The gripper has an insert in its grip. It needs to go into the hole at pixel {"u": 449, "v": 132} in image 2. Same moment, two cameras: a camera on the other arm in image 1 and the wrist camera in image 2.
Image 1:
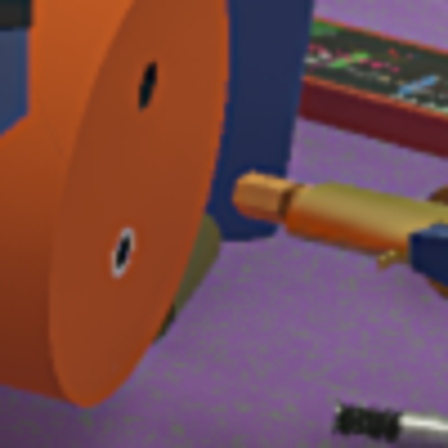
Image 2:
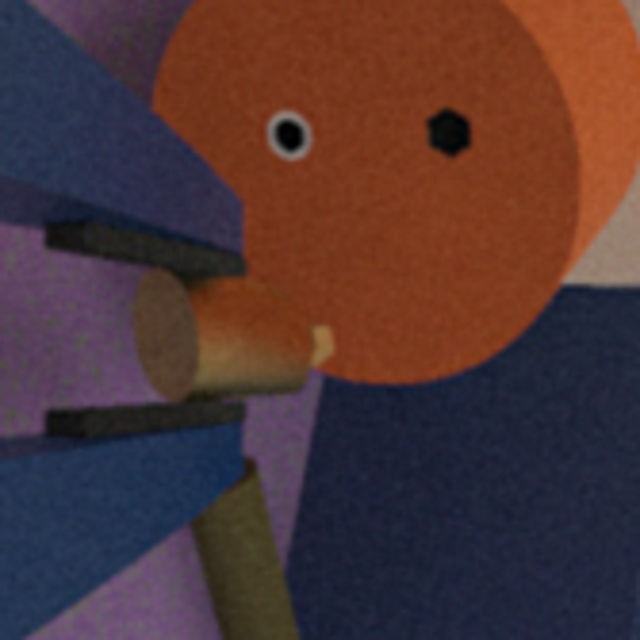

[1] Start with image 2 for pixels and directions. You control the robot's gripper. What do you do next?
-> Swing the insert's tail end 5.4° to the left and 23.4° toward the bottom of the picture, pivoting on its leading end. Turn it 11.1° clockwise, as seen from its tail end. Shift the insert 17 mm to the right and 29 mm toward the top of the picture. Then push it straight in.
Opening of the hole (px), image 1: (147, 86)
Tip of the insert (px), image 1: (245, 193)
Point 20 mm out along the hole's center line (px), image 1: (291, 119)
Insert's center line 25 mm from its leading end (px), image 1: (383, 225)
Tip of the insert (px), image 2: (314, 343)
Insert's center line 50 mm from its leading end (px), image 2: (169, 334)
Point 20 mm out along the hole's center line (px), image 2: (395, 173)
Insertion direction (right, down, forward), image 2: [0.31, -0.39, 0.87]
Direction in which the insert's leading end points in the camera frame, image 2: [0.20, 0.00, 0.98]
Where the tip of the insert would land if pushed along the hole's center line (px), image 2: (336, 322)
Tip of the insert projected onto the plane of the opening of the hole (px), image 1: (194, 181)
